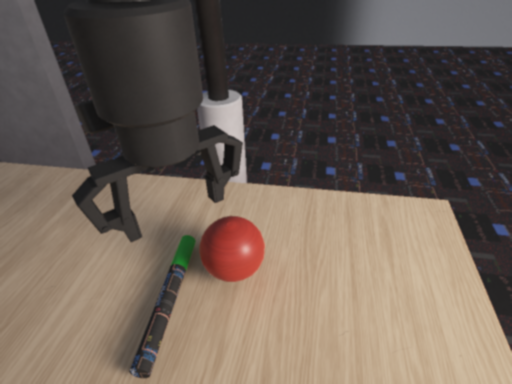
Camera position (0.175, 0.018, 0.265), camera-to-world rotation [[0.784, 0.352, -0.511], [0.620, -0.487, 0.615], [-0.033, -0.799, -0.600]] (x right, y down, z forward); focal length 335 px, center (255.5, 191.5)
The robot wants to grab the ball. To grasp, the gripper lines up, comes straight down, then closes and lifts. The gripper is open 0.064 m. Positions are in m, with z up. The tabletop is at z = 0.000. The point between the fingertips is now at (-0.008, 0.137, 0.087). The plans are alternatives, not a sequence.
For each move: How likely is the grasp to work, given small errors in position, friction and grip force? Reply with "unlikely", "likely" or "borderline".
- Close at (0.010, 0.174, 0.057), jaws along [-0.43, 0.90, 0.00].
unlikely
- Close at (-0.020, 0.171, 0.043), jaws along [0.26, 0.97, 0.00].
unlikely
